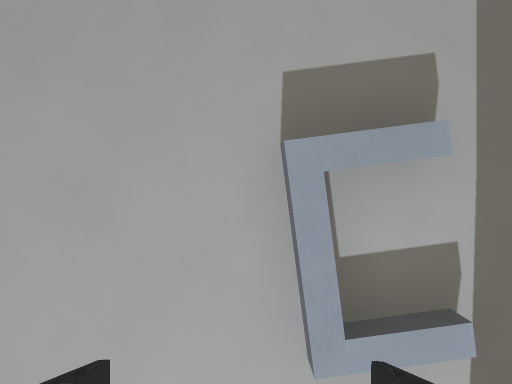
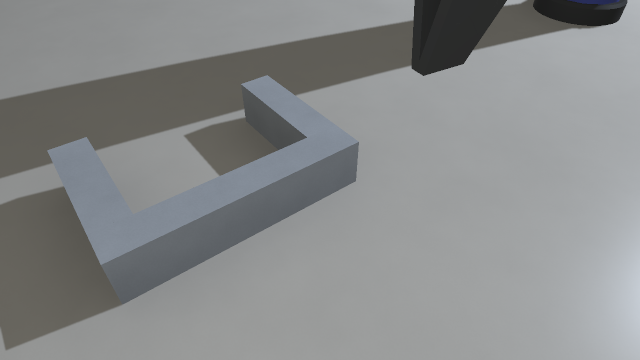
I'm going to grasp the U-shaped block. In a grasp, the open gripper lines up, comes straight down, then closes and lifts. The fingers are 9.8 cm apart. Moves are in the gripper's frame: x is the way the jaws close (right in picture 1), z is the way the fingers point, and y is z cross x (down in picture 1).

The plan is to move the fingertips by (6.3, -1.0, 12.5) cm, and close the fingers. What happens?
It's held firmly, and lifts cleanly.

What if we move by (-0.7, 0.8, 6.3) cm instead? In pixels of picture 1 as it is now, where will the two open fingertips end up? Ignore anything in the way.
(133, 337) and (323, 338)
